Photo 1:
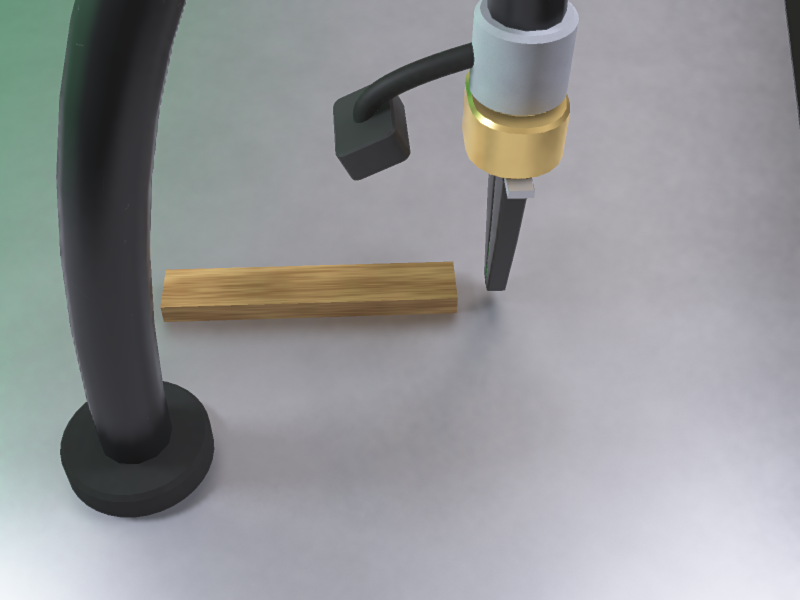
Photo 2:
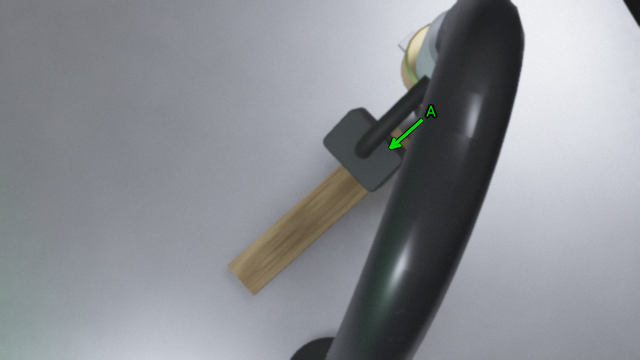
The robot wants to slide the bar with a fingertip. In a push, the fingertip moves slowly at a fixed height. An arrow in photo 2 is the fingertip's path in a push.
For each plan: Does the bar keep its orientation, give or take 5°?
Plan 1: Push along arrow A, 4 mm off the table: Yes
